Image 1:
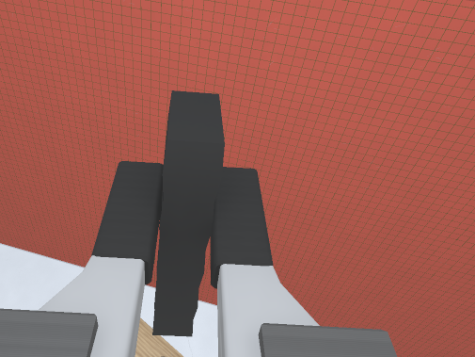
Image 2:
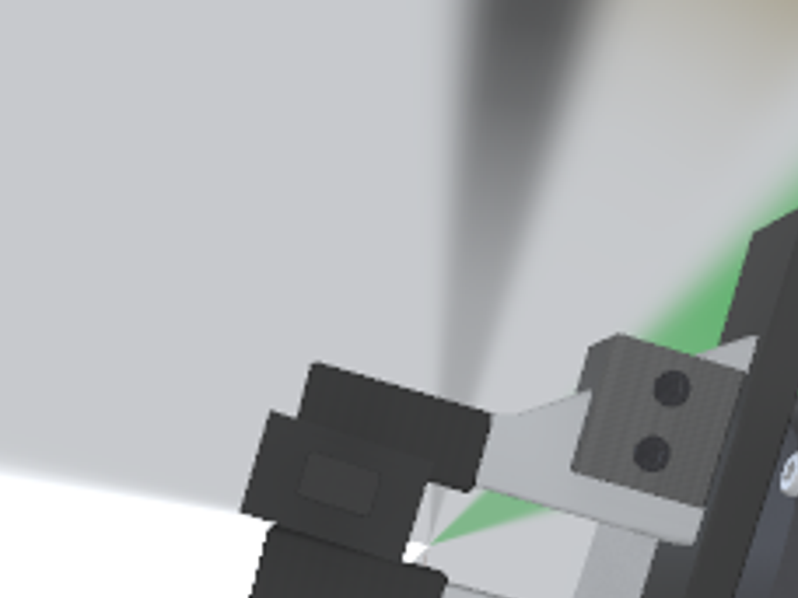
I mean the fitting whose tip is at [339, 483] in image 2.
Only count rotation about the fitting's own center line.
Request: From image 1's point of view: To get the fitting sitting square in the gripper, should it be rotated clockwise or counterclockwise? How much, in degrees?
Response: 2° clockwise
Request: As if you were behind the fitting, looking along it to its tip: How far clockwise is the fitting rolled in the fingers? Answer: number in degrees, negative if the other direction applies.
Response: -2
